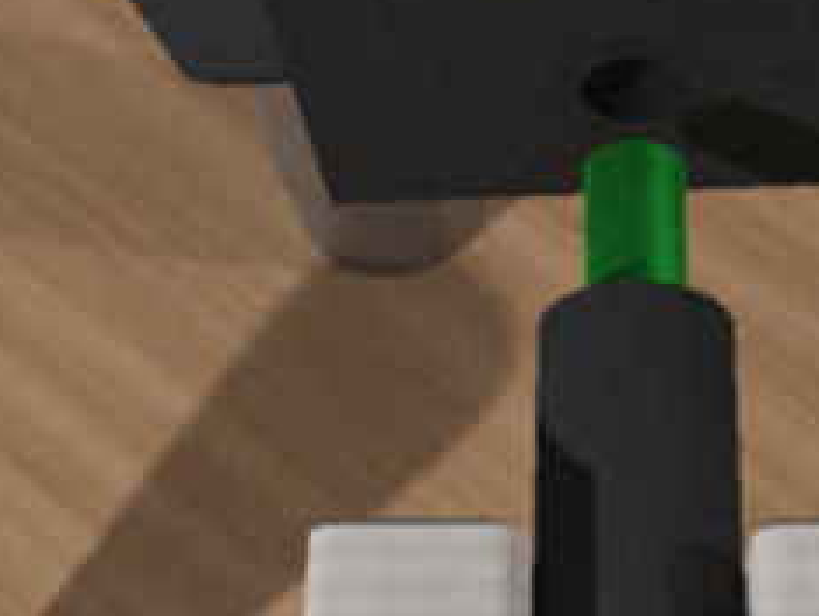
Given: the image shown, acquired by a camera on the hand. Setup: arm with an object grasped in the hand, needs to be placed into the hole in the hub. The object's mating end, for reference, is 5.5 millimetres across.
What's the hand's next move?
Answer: It's lined up and straight, so slide it straight in.
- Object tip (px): [634, 156]
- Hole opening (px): [633, 90]
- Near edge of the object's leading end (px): [634, 136]
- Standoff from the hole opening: 5 mm
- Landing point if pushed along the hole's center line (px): [634, 87]
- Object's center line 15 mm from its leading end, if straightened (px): [637, 398]
